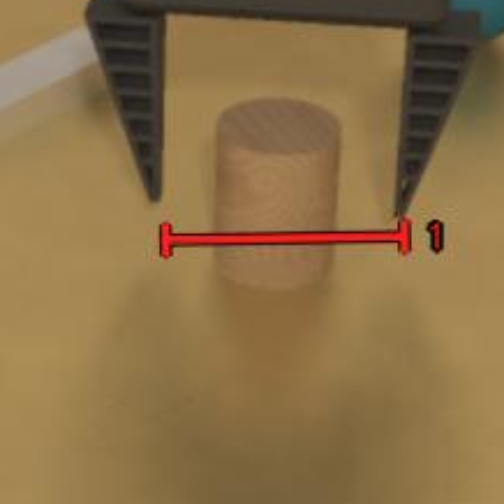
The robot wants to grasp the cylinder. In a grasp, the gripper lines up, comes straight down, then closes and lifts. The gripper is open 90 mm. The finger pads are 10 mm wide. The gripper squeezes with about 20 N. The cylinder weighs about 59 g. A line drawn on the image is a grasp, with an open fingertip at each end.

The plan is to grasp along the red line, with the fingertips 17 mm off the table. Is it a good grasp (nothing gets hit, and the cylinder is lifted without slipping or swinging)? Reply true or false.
true
